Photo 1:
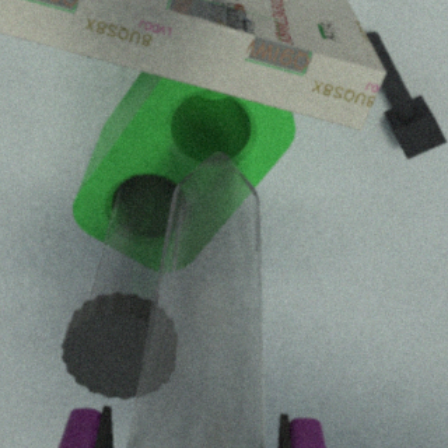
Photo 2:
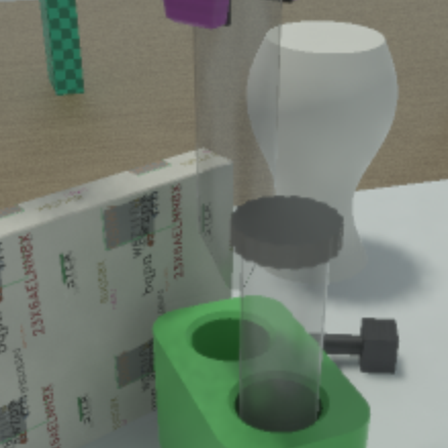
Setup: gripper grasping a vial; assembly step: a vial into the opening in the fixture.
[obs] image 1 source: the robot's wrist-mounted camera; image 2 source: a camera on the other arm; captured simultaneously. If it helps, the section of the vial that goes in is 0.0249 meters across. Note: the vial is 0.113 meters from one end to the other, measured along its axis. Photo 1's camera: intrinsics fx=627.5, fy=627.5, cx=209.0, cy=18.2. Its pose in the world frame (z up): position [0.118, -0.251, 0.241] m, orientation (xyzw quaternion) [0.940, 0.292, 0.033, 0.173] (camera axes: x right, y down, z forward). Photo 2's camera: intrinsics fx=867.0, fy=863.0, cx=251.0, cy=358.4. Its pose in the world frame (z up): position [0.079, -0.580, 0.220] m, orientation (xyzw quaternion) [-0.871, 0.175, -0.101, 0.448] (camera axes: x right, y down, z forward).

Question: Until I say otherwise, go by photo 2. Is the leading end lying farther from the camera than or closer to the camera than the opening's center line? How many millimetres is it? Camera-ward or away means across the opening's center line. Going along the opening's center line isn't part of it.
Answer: Farther, 3 mm
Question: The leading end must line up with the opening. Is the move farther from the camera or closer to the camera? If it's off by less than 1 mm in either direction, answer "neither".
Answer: Closer
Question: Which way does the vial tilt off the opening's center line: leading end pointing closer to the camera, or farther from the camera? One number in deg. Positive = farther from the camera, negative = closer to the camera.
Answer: 1
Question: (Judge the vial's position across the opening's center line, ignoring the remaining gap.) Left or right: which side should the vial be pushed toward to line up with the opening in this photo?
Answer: left
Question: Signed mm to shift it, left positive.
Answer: 2 mm
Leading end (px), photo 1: (219, 160)
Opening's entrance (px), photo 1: (210, 131)
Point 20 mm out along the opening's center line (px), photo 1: (208, 164)
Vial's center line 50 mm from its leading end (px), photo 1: (210, 276)
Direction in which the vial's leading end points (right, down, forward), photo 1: [0.06, -0.35, 0.93]
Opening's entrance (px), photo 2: (230, 334)
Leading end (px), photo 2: (235, 285)
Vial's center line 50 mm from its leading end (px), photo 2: (236, 146)
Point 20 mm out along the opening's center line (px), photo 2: (231, 285)
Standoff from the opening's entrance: 18 mm
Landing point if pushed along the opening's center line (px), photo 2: (235, 329)
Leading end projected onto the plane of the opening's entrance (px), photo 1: (220, 130)
